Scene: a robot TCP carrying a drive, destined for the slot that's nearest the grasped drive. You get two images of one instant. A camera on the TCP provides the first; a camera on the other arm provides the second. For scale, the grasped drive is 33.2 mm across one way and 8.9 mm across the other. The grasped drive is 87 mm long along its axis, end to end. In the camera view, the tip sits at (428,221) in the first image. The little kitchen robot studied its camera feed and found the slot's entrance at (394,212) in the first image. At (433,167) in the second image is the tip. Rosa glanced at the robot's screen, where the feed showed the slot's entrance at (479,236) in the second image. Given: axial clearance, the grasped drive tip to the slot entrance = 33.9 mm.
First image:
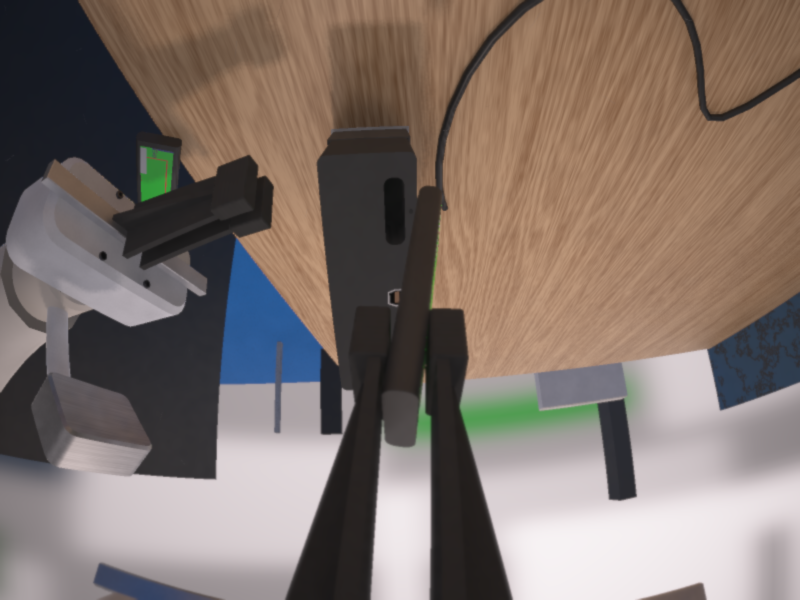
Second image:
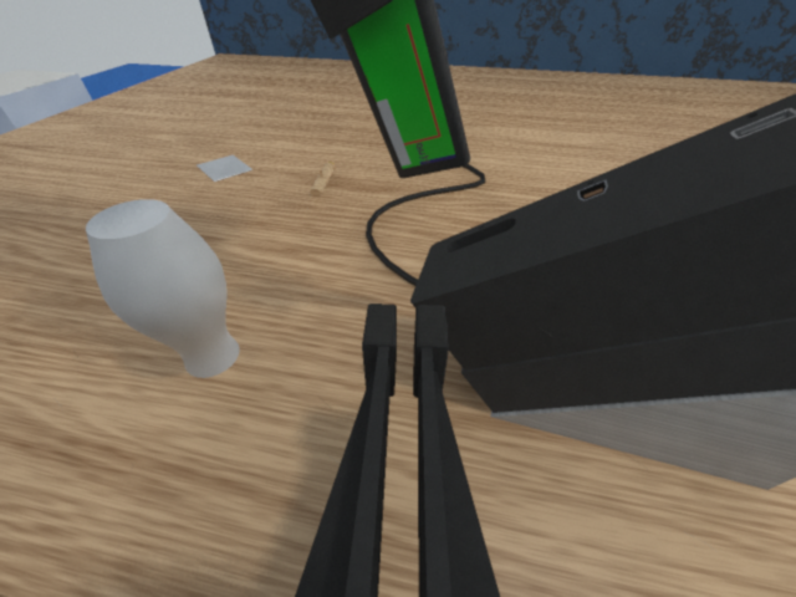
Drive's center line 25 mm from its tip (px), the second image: (415,112)
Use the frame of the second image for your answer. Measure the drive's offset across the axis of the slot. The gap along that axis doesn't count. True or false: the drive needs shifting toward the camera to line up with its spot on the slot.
True
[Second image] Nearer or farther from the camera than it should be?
farther
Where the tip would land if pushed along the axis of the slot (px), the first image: (420,197)
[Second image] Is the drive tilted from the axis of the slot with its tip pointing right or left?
Left
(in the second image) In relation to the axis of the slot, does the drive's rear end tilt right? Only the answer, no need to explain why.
Yes
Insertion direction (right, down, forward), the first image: [-0.05, -0.50, 0.86]
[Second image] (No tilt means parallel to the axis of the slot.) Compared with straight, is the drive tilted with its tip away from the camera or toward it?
It's tilted with its tip away from the camera.
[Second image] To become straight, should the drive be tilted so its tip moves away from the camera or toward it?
It should be tilted so its tip moves toward the camera.
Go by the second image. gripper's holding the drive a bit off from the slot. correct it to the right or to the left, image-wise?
to the right
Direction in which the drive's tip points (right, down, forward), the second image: [0.35, 0.60, 0.72]
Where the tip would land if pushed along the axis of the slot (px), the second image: (469,227)
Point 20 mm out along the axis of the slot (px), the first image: (396,226)
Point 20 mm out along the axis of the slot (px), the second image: (457,199)
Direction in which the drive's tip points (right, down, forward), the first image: [0.13, -0.73, 0.67]
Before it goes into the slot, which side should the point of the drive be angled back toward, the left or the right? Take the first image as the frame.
It should be angled back toward the left.
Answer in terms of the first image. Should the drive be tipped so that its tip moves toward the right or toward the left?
Its tip should move toward the left.
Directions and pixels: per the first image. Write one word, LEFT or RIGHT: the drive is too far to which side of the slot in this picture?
RIGHT
